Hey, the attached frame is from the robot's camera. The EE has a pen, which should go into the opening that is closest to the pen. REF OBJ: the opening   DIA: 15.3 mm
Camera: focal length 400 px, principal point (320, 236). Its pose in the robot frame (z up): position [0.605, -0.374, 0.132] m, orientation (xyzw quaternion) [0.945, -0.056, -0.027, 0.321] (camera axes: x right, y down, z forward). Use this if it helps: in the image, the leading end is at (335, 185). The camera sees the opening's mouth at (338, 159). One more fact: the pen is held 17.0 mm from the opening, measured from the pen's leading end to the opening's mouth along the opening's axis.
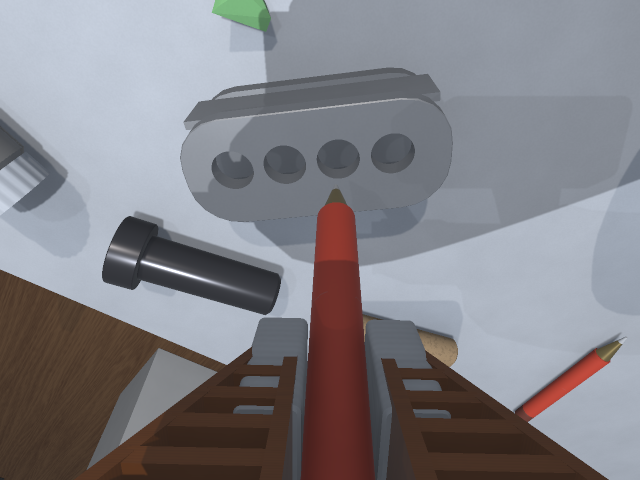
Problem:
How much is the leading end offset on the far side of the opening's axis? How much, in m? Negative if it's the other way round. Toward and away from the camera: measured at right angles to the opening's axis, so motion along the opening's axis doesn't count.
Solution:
+0.001
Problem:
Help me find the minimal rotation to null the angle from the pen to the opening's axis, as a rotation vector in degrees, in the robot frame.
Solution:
[2, 1, 0]
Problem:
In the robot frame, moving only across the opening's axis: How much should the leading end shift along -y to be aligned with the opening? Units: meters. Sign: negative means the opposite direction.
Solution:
0.000
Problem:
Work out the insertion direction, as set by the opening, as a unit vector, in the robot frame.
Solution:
[0.00, 0.00, -1.00]
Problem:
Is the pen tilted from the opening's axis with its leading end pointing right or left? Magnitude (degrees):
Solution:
1° right
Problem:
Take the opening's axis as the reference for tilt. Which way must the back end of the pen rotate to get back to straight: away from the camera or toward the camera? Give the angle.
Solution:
Away from the camera, 2°
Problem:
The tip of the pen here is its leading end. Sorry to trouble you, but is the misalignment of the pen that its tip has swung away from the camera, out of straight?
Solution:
Yes
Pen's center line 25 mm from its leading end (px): (336, 229)
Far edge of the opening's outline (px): (338, 178)
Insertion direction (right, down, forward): [0.02, -0.61, 0.79]
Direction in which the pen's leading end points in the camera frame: [0.03, -0.58, 0.81]
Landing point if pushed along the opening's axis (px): (335, 161)
